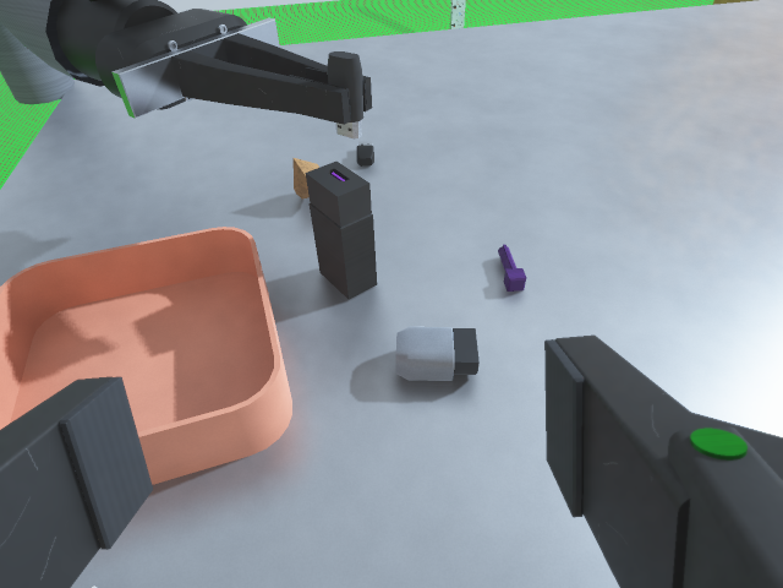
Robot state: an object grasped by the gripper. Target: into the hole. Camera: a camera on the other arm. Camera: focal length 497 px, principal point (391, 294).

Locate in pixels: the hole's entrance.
(337, 175)

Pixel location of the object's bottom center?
(347, 135)

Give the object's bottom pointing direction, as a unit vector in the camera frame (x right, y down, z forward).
[-0.01, 0.77, 0.64]

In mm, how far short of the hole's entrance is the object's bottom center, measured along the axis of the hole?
21 mm

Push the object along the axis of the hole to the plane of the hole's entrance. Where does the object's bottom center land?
(351, 174)

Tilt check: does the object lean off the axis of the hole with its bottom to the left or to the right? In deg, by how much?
2° left

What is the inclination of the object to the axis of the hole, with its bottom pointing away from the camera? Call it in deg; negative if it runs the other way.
-3

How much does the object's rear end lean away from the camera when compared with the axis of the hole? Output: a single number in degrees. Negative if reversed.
+3
